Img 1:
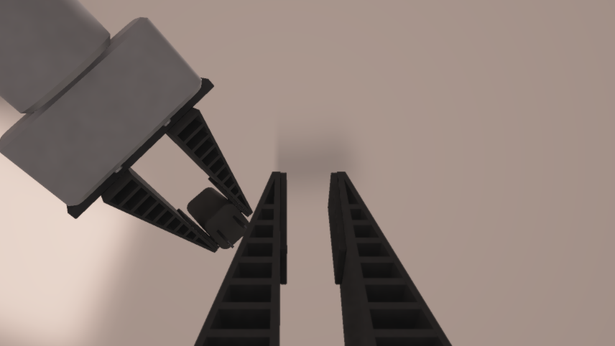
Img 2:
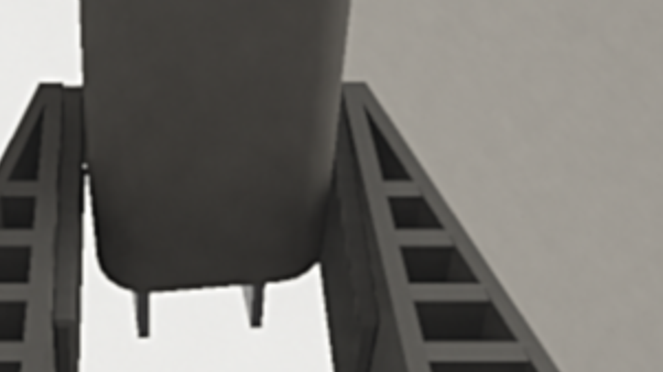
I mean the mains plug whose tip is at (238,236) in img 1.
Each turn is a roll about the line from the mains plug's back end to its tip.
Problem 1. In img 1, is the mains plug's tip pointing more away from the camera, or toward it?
toward
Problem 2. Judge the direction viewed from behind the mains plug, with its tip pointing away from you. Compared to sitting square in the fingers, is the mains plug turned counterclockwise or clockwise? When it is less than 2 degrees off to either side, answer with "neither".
counterclockwise
